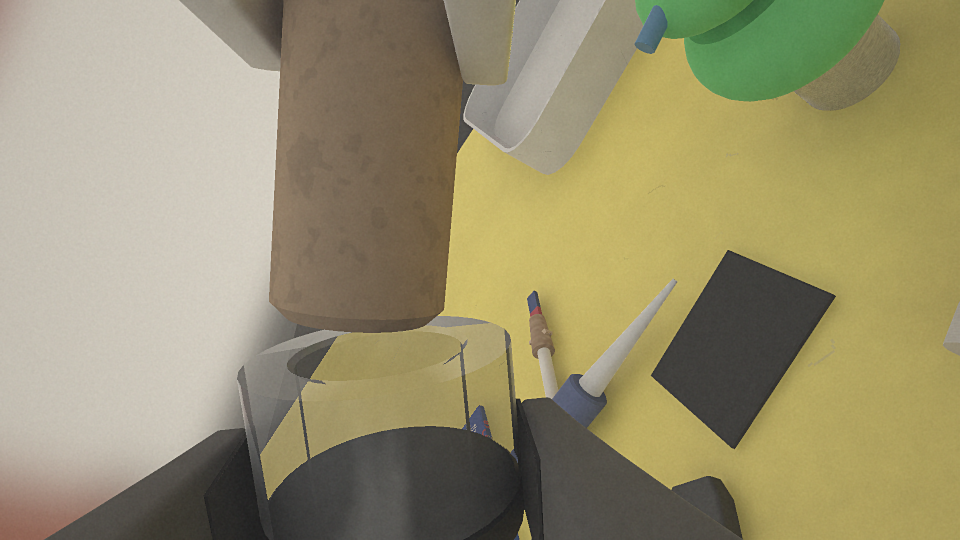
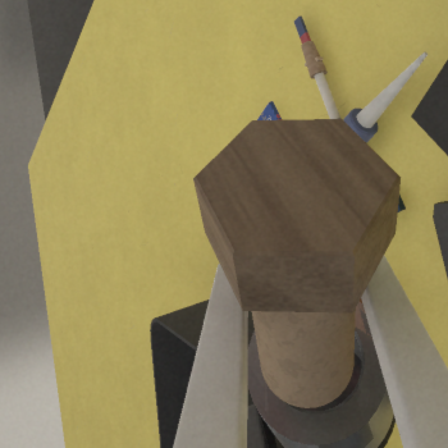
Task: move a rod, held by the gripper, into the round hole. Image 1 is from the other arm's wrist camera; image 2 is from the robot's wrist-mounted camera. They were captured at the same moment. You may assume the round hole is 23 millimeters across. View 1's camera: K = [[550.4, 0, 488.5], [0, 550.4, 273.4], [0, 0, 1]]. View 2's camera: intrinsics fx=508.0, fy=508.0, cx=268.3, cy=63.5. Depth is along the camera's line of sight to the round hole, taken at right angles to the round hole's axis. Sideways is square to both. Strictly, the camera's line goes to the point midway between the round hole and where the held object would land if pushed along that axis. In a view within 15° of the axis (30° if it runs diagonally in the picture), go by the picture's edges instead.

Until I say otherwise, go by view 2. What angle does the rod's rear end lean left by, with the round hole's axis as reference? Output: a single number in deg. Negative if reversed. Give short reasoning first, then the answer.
Tip at (306, 360)
50 mm back along its center line: (298, 225)
If it were straight, that would be at (256, 249)
The difference has a component of 48.7 px right
At about 5.38 px/mm, that's 48.7 / 5.38 = 9.1 mm
Its rear end leans asin(9.1 / 50) = 10° that way, so its tip points left
Answer: -10

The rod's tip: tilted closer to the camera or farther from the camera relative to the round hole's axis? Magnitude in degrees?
Closer, 1 degree

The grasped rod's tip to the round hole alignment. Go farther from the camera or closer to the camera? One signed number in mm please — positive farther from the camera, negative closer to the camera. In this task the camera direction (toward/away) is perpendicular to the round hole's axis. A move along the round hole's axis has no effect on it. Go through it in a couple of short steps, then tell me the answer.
View 2: tip at (306, 360), round hole at (315, 357)
View 1: tip at (358, 317), round hole at (379, 348)
Let g be the gap along the axis, d the offset away from view 2's camera, and s the offset to the right in view 2
s ≈ -2.2 mm
In view 2 it looks 0.4 mm out along the axis: 0.39 g + 0.92 d + 0.02 s = 0.4
In view 1 it looks 4.6 mm out along the axis: 0.96 g + 0.27 d - 0.01 s = 4.6
Solving: g = 5.3 mm, d = -1.7 mm
Answer: 1.7
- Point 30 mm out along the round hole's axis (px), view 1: (353, 127)
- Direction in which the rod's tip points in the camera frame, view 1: [-0.09, 0.99, 0.10]
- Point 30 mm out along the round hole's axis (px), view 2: (291, 301)
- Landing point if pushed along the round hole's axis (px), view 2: (310, 368)
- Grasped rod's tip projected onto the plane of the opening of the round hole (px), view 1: (363, 354)
